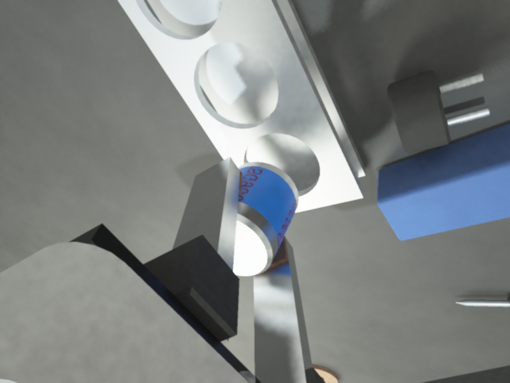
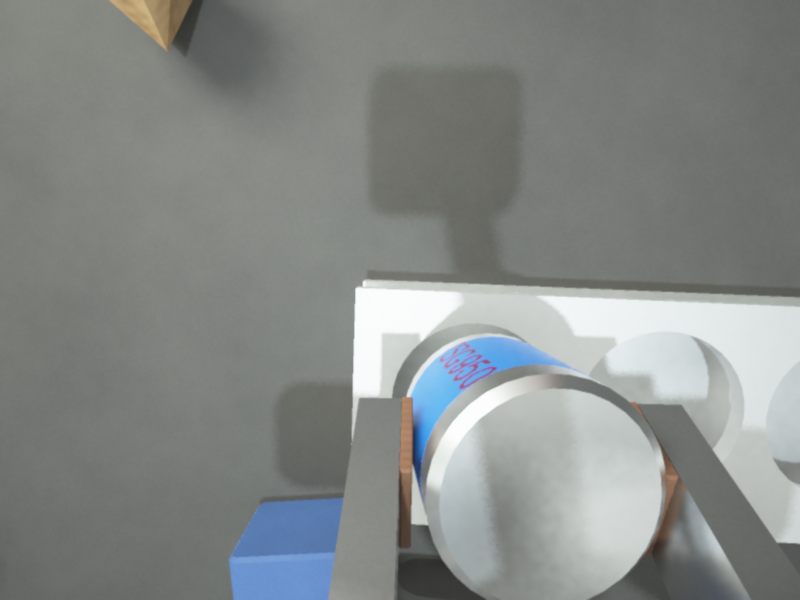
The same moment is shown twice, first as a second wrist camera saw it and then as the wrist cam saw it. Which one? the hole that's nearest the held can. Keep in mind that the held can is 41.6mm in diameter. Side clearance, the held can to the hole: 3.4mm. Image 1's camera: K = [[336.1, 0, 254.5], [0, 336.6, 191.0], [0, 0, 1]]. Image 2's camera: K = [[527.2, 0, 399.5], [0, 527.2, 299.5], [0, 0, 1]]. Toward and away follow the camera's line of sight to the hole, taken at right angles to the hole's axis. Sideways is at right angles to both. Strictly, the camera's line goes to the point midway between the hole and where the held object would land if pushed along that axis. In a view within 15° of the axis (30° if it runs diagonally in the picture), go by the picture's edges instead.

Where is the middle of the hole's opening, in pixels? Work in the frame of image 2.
(473, 403)
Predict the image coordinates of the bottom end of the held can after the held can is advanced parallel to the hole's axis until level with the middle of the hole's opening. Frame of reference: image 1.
(274, 170)
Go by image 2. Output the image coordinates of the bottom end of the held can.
(484, 413)
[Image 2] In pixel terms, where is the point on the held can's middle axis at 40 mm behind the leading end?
(537, 481)
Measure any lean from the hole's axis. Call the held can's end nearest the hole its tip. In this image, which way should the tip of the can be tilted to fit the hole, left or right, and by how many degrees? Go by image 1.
Left, 6 degrees
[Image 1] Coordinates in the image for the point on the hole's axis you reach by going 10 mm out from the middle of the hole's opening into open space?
(276, 177)
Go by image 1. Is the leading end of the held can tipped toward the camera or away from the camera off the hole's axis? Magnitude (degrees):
away, 2°
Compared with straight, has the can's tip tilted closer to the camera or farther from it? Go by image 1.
Farther from the camera.
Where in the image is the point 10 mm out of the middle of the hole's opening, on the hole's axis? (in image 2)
(477, 415)
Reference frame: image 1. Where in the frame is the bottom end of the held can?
(264, 191)
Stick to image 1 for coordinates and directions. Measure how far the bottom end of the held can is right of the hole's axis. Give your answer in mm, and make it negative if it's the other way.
-3.3
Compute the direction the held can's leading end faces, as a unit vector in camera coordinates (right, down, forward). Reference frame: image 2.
[-0.08, -0.09, 0.99]
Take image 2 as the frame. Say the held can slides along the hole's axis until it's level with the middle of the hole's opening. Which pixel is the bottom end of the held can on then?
(474, 388)
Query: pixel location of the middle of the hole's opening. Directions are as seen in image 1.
(280, 168)
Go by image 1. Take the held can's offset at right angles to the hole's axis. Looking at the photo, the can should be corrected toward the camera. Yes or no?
Yes
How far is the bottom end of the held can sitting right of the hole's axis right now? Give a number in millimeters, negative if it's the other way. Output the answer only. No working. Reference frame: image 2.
2.0
